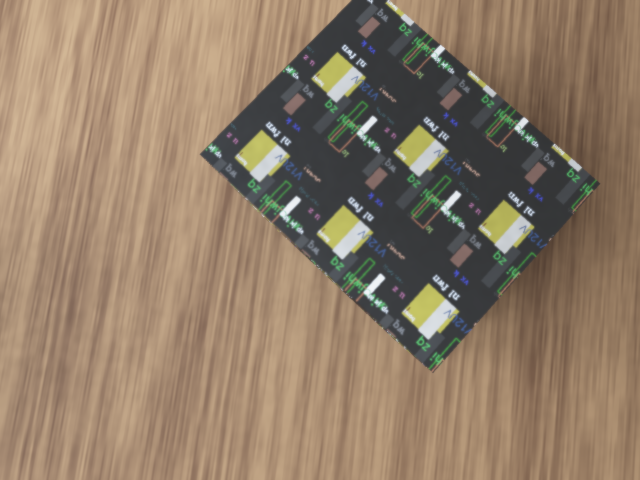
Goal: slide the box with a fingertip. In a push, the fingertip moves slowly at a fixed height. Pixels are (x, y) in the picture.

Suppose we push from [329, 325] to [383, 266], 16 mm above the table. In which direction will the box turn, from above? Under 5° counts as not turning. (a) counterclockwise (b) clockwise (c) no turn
a
